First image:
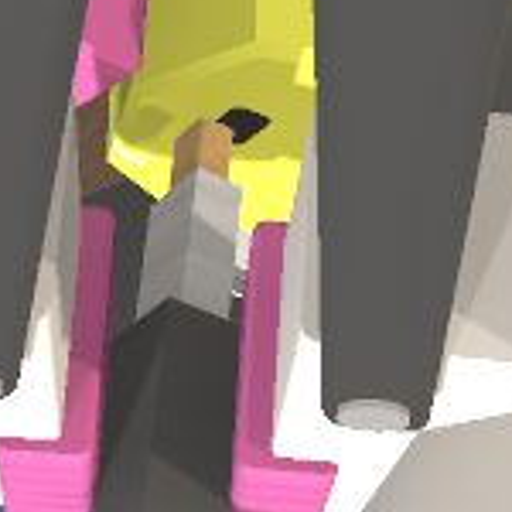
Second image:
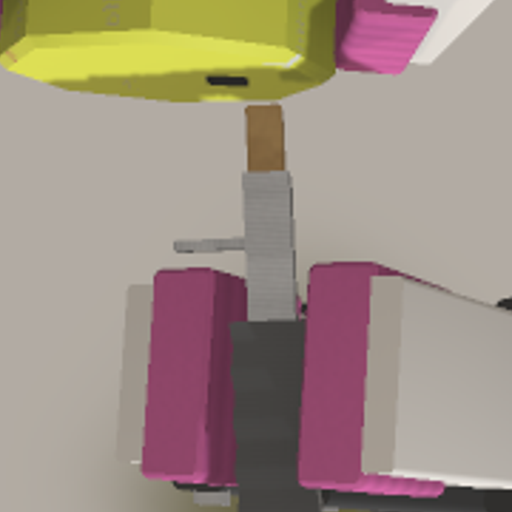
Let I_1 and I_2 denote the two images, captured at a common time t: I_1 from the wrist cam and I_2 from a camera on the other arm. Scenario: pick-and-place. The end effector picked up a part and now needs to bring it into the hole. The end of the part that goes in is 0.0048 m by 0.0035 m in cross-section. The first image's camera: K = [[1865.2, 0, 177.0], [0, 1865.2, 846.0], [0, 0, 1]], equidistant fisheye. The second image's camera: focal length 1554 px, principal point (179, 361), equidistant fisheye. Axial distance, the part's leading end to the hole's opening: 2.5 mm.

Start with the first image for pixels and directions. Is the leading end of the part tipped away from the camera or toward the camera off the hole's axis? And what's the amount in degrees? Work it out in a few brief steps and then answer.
If it were straight, the part would be seen about 57° from end-on
It's seen about 54° from end-on
Its tail end leans 57 - 54 = 3° toward the camera, so its leading end points away from the camera
So: away, 3°
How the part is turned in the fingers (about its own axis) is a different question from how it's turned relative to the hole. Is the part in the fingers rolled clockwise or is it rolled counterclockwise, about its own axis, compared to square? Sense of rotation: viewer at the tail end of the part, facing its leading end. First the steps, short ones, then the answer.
Across its leading end, its midline runs from (186, 127) to (221, 142)
Square in the fingers, that would run from (183, 132) to (224, 137)
So it's rolled about 29° clockwise
So: clockwise
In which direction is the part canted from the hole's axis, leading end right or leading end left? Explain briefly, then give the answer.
Leading end at (204, 134)
30 mm back along its center line: (165, 443)
If it were straight, that would be at (199, 453)
The difference has a component of 33.0 px left
At about 12.81 px/mm, that's 33.0 / 12.81 = 2.6 mm
Its tail end leans asin(2.6 / 30) = 5° that way, so its leading end points right
So: right
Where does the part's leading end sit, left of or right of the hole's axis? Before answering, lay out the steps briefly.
Leading end at (204, 134), hole at (237, 126)
Gap along the axis ≈ 2.5 mm
Pushed straight in, it lands at (204, 111)
Its miss has a component of 33.3 px left
Scale that way ≈ 11.66 px/mm
Offset = 33.3 / 11.66 = 2.9 mm
So: left
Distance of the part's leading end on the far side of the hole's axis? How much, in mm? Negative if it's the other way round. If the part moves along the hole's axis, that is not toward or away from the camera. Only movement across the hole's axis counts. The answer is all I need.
-2.3
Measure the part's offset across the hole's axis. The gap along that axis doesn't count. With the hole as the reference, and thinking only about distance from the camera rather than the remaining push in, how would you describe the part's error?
Closer to the camera than the target
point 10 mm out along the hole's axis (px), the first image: (237, 223)
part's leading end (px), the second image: (264, 108)
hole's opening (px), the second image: (227, 81)
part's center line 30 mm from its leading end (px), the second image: (277, 423)
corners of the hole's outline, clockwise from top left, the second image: (204, 74), (248, 77), (249, 87), (207, 85)
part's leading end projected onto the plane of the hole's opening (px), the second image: (265, 83)
